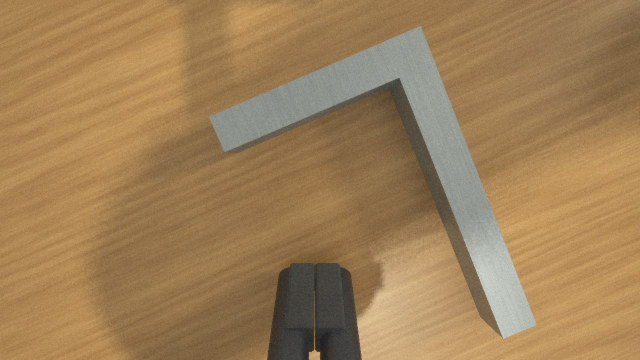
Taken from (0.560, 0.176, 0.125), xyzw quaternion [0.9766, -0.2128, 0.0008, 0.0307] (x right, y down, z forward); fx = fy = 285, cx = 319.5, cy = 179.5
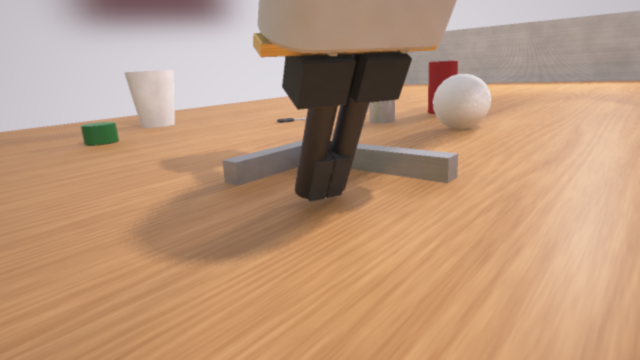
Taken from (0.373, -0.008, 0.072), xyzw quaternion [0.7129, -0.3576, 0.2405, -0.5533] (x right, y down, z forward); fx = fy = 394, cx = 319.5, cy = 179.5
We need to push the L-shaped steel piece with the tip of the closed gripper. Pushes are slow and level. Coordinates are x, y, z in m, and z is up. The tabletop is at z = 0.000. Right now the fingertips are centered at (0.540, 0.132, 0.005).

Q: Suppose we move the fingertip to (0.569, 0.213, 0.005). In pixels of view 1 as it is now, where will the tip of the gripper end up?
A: (297, 72)

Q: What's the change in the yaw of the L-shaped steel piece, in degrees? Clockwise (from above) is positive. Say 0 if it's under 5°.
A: 21
